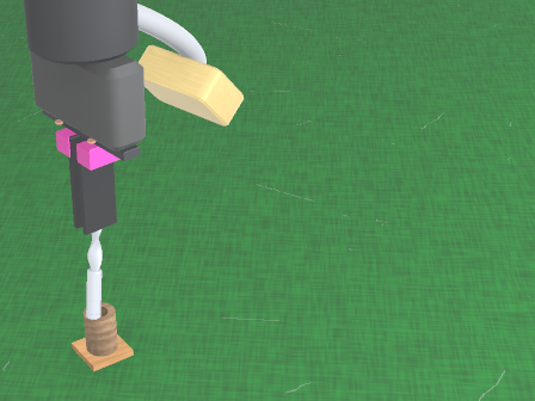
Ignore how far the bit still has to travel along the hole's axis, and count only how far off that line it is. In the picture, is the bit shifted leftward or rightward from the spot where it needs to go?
It's shifted leftward.

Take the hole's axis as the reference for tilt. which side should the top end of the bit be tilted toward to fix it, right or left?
left

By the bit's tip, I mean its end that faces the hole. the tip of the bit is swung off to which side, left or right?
left

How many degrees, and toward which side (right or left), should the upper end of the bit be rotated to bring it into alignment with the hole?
6° to the left

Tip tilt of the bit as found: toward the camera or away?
As found, the tip is tilted 10° toward the camera.

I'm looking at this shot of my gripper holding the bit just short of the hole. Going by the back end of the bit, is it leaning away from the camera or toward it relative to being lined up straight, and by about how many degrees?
Away from the camera, 10°

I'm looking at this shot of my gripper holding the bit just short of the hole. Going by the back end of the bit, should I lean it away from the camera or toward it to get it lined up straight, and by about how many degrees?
Toward the camera, 10°

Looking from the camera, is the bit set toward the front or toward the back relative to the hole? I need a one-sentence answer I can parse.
It is set toward the front.
